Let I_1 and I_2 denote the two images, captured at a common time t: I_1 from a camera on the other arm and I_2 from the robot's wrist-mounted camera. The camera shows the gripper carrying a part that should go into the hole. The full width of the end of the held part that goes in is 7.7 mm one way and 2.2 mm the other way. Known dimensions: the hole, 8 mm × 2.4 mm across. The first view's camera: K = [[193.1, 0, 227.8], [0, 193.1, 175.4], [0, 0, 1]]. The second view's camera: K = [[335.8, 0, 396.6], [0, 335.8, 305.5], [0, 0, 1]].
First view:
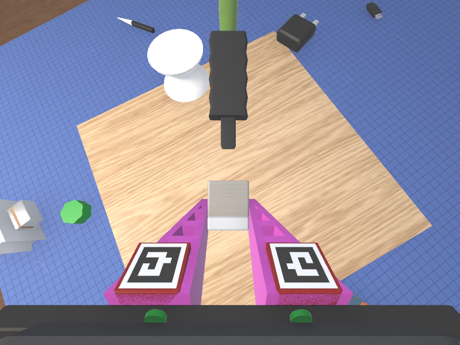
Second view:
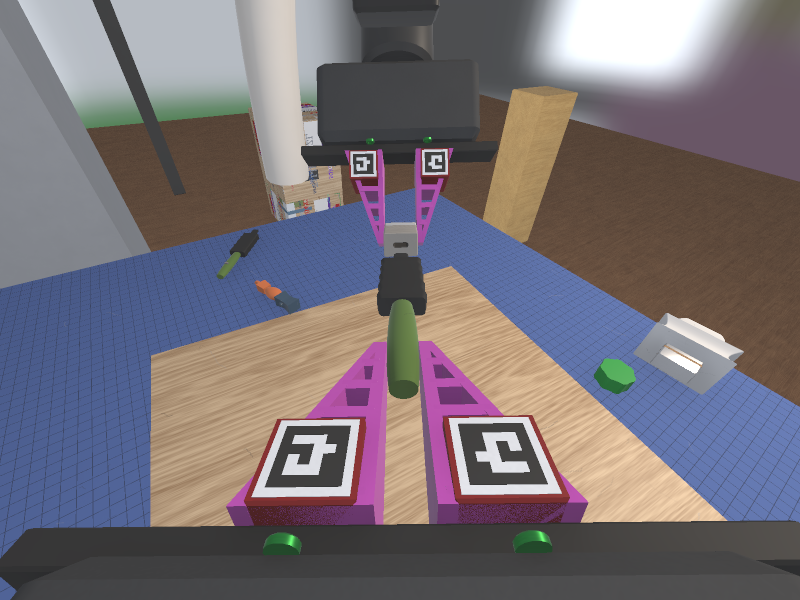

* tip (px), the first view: (228, 148)
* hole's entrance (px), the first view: (228, 180)
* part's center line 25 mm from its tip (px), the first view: (228, 100)
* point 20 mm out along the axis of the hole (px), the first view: (228, 141)
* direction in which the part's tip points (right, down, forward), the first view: [0.00, 1.00, -0.02]
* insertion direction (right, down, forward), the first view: [0.00, 1.00, -0.02]
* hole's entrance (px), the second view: (400, 245)
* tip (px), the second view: (400, 254)
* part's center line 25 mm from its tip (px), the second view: (401, 272)
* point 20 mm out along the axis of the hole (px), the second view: (401, 256)
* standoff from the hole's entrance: 16.4 mm
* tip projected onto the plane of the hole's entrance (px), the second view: (400, 245)
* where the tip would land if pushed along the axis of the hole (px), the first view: (228, 180)

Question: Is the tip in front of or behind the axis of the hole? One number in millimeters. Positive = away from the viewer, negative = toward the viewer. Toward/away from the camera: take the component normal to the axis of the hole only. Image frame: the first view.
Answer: 0.0
